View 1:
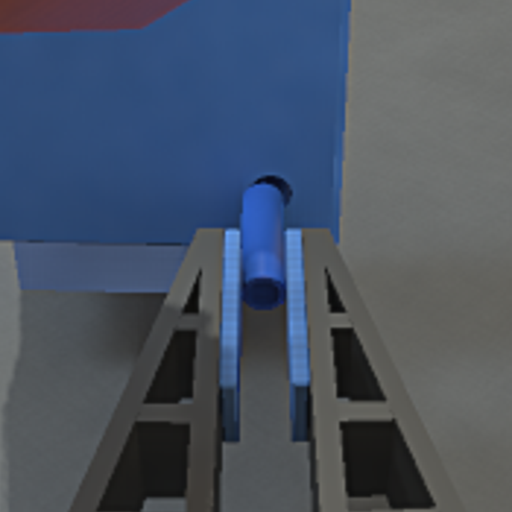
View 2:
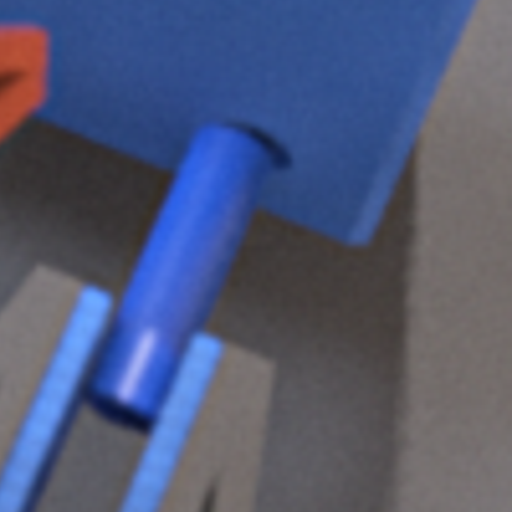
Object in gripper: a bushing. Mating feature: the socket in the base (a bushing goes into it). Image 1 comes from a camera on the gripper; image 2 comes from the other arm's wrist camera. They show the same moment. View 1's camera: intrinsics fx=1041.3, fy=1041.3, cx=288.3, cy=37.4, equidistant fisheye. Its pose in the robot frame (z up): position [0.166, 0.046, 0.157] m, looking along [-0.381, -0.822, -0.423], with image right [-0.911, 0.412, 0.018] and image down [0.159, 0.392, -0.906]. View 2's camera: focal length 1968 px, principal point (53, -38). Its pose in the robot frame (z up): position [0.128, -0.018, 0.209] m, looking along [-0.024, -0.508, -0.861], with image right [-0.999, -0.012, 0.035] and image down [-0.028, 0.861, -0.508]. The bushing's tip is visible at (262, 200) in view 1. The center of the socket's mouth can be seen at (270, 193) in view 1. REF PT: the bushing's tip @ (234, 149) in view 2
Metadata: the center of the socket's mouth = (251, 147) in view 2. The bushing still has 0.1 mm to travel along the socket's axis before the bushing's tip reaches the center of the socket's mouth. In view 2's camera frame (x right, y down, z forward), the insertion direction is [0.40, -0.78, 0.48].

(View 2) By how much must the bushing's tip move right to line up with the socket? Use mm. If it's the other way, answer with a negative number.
+1
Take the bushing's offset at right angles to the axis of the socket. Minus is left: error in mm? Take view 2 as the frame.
-1 mm
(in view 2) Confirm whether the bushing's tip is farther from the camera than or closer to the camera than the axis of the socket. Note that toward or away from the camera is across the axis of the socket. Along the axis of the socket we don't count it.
Farther
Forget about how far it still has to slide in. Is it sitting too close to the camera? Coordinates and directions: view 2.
No
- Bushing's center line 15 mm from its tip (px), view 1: (263, 253)
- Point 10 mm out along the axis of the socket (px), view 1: (271, 228)
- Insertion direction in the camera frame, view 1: [-0.03, -0.42, 0.91]
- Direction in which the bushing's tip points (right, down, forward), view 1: [-0.03, -0.42, 0.91]
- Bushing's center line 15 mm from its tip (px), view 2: (168, 302)
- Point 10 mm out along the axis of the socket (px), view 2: (208, 248)
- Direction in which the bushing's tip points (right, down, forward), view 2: [0.40, -0.78, 0.48]
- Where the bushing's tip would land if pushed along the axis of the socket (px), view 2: (234, 147)
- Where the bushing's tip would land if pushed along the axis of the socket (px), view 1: (262, 199)
